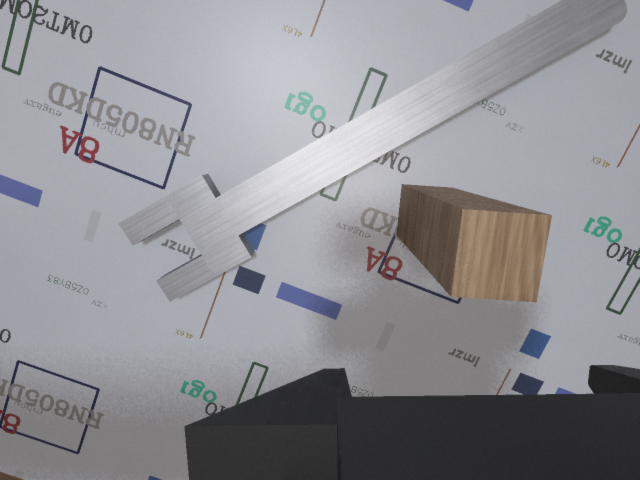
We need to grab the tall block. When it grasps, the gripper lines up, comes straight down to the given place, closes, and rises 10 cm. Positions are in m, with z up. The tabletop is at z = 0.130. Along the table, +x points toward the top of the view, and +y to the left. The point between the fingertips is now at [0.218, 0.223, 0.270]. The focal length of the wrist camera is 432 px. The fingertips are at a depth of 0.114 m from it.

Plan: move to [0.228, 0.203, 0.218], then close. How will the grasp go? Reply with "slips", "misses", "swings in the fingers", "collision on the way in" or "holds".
holds

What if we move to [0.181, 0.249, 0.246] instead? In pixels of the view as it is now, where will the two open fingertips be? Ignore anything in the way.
[262, 443] and [453, 441]

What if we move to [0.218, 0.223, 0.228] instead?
[338, 317] and [517, 315]

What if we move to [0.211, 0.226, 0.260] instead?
[330, 381] and [551, 379]
